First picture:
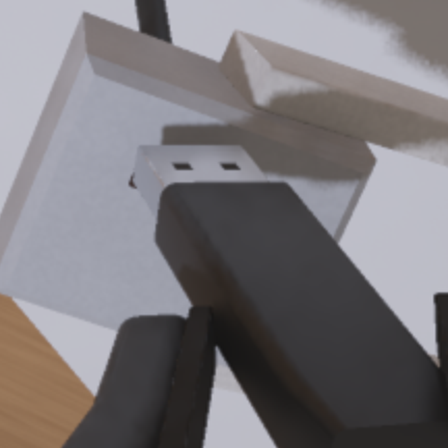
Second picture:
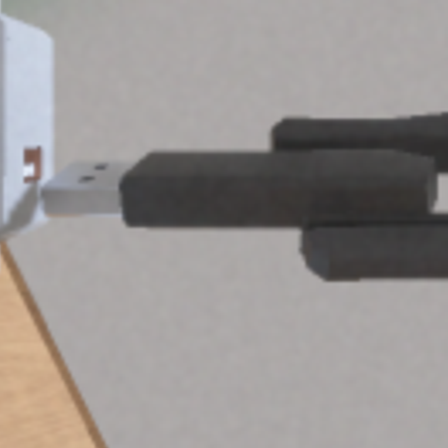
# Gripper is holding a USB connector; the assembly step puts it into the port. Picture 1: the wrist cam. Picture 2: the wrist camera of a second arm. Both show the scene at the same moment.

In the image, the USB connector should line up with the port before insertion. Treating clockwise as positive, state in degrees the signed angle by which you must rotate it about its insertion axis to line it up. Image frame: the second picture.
+16°
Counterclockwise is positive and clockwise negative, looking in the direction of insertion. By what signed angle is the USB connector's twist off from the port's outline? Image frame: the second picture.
+16°
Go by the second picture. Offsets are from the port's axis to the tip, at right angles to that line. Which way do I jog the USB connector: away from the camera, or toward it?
toward
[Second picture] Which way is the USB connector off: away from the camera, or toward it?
away
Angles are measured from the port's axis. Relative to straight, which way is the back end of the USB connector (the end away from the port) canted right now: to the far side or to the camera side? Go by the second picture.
Camera side
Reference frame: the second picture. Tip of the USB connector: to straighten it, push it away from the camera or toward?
Toward
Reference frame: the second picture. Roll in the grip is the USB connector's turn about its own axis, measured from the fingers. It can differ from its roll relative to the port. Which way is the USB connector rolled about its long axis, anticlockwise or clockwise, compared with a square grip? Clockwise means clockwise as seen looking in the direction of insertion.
clockwise
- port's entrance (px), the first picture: [186, 184]
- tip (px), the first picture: [187, 162]
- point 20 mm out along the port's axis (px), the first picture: [204, 257]
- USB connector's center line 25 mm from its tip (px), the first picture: [266, 275]
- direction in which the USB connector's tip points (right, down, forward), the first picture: [-0.33, -0.37, 0.87]
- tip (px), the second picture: [58, 188]
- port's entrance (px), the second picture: [33, 164]
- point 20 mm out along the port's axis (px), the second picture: [174, 164]
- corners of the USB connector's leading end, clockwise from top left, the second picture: [39, 186], [72, 160], [76, 189], [43, 217]
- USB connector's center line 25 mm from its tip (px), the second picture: [226, 188]
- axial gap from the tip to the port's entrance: 3.3 mm
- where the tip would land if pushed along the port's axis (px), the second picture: [35, 188]
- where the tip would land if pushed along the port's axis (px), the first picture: [184, 152]
